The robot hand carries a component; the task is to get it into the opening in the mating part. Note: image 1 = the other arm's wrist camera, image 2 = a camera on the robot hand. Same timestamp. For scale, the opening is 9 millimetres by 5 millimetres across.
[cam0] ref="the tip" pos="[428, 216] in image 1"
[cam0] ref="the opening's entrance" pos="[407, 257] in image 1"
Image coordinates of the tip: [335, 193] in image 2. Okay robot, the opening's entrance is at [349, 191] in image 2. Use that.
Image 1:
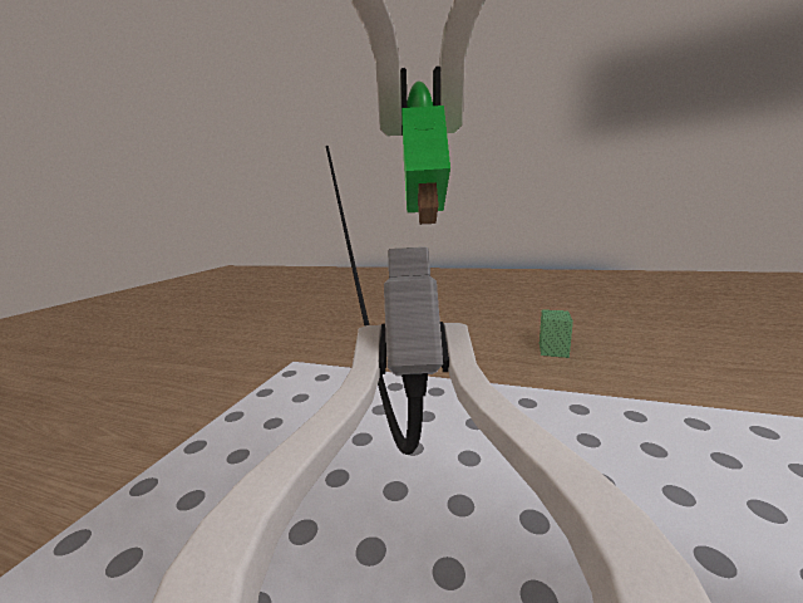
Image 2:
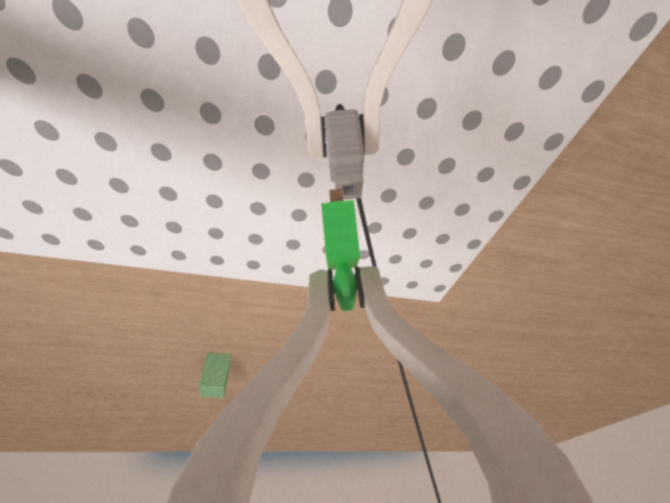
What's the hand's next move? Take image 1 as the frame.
Swing the component's tail end 3 deg nearer to the camera, pivoting on its tip. Shift the component 6.7 mm to the left and 11.4 mm further from the camera. Then guide it straight in.

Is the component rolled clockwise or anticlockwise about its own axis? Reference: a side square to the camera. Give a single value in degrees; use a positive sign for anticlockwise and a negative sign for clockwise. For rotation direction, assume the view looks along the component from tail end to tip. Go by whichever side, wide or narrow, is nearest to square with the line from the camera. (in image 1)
5

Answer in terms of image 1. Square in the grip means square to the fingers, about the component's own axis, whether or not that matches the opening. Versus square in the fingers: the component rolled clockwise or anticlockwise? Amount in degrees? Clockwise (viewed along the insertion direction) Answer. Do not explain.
2 deg clockwise

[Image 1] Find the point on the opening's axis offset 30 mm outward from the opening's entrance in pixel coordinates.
[402, 168]

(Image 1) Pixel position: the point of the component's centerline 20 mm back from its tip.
[423, 153]

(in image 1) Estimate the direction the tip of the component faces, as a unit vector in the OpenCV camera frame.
[0.05, 0.96, -0.28]

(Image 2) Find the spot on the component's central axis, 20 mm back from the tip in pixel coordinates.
[341, 246]

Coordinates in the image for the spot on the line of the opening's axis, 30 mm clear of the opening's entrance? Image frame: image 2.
[357, 260]

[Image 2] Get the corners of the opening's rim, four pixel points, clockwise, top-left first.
[343, 186], [355, 185], [354, 195], [343, 196]

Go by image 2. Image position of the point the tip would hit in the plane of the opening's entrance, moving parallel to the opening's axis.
[334, 177]

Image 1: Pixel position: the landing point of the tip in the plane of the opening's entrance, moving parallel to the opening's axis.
[430, 239]
